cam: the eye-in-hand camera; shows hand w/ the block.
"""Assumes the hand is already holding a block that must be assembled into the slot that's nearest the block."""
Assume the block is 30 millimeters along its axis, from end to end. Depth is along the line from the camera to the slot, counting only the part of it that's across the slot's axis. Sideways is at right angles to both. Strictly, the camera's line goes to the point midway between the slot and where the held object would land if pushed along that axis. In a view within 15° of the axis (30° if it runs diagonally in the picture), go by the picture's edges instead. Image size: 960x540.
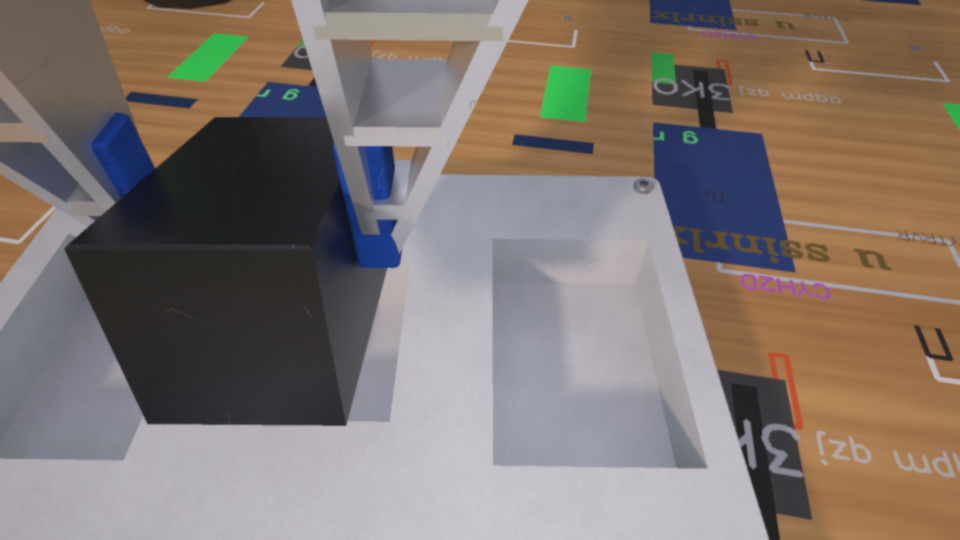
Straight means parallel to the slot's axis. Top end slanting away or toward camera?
away

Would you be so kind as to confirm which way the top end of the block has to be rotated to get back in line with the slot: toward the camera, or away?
Toward

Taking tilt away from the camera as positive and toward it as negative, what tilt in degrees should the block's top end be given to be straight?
-13°

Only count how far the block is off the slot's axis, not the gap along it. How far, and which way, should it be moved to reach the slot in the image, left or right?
8.0 mm right

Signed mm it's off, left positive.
8.0 mm

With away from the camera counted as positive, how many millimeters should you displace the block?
18.0 mm

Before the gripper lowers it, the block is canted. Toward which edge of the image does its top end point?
Right

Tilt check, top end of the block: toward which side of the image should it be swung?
Left

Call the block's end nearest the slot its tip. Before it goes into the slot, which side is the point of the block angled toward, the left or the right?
It's angled toward the left.
